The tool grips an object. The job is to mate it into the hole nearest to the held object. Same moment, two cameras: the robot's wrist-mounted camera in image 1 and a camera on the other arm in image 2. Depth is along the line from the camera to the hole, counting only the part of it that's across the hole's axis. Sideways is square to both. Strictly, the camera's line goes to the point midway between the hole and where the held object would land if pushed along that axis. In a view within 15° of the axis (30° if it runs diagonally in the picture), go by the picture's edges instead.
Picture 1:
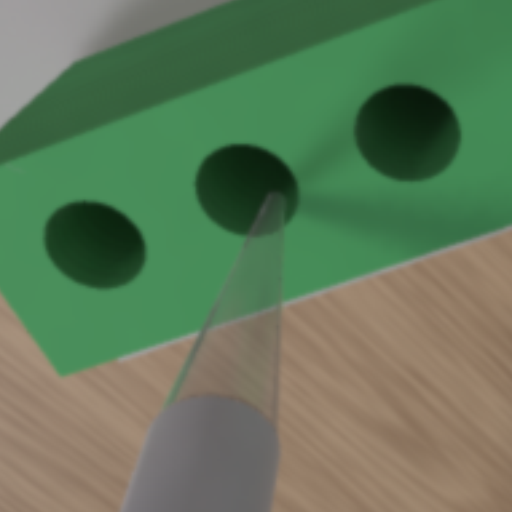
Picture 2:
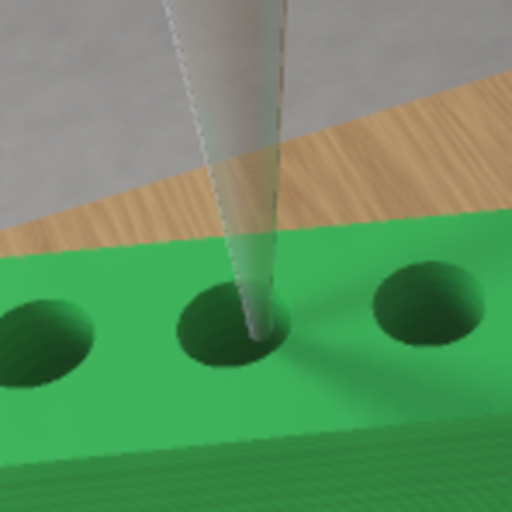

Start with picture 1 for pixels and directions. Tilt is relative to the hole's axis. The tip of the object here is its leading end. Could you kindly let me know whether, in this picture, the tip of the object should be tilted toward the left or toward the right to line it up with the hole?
The tip should be tilted toward the right.
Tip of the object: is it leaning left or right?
Left.
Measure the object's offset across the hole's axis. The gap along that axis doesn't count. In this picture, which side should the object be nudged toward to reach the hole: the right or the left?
It should be nudged toward the left.
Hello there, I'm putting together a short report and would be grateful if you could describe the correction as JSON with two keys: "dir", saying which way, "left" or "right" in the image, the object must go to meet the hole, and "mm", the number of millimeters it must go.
{"dir": "left", "mm": 3.8}
